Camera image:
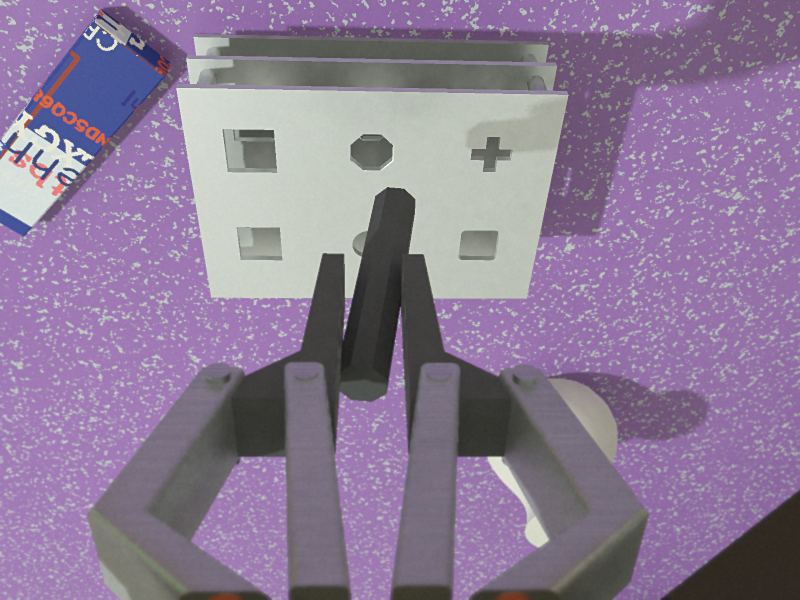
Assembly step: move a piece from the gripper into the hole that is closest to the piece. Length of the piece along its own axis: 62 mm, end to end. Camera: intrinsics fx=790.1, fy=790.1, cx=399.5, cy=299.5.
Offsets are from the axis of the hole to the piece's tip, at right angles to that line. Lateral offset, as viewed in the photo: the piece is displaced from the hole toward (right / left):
Right

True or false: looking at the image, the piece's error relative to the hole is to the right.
True

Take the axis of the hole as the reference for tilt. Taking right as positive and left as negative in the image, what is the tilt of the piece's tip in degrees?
8°

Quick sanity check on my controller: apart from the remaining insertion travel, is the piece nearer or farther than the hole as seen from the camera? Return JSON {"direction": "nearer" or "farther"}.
{"direction": "nearer"}

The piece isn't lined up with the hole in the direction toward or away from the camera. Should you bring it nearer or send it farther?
Farther

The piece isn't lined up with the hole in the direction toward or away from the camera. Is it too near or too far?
Too near
